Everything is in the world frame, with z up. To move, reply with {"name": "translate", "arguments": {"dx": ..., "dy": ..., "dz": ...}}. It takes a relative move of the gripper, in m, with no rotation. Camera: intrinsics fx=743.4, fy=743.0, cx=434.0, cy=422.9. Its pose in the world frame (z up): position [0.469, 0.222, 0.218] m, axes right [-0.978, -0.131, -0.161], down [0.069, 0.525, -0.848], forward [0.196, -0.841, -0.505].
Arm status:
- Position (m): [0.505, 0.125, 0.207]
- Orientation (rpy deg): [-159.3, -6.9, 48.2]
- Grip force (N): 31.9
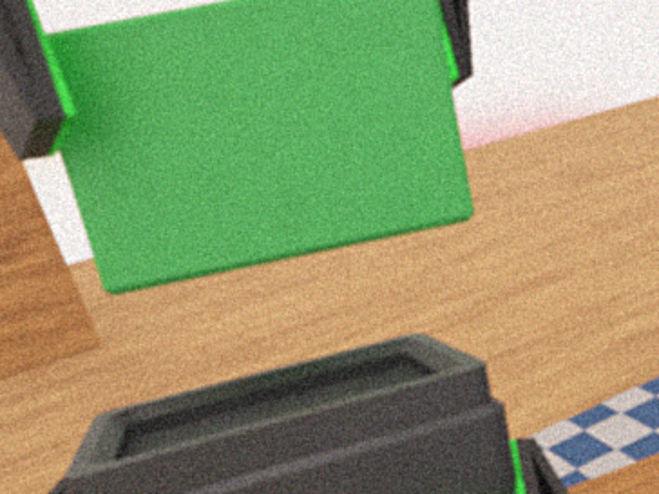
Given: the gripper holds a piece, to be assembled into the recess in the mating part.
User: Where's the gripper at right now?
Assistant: [0.505, 0.125, 0.207]
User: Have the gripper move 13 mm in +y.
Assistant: {"name": "translate", "arguments": {"dx": 0.000, "dy": 0.013, "dz": 0.000}}
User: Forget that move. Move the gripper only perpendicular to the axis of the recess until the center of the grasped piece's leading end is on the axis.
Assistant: {"name": "translate", "arguments": {"dx": 0.009, "dy": -0.001, "dz": -0.001}}
